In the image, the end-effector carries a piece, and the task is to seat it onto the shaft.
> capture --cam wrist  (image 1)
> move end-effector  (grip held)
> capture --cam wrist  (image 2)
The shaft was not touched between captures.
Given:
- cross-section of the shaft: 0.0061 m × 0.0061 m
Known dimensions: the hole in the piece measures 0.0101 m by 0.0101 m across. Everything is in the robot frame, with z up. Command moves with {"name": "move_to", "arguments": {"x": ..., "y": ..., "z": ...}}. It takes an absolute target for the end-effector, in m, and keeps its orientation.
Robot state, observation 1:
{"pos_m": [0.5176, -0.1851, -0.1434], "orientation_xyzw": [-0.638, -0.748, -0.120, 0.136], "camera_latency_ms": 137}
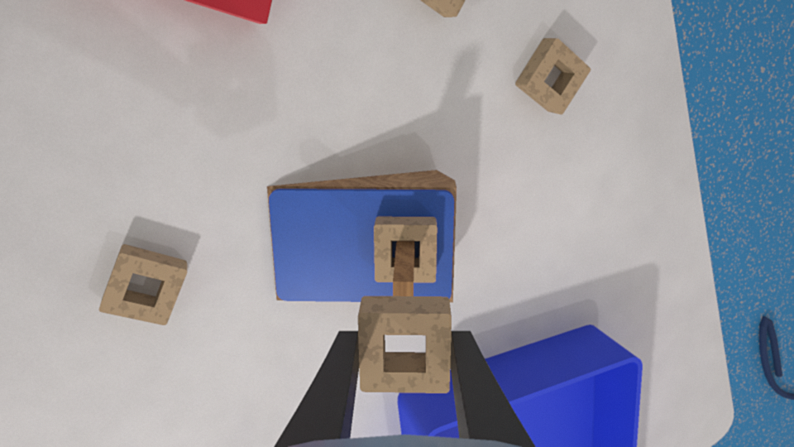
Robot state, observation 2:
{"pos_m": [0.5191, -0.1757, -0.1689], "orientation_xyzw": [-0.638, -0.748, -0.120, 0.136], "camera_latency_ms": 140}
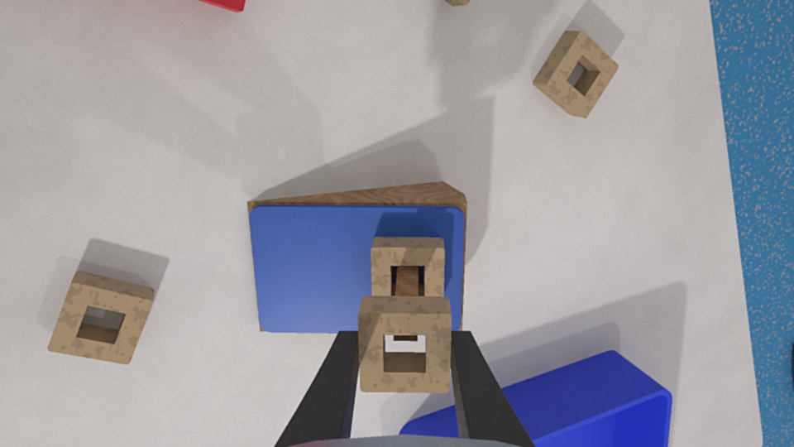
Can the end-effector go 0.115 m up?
{"name": "move_to", "arguments": {"x": 0.5191, "y": -0.1757, "z": -0.0539}}
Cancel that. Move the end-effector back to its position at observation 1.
{"name": "move_to", "arguments": {"x": 0.5176, "y": -0.1851, "z": -0.1434}}
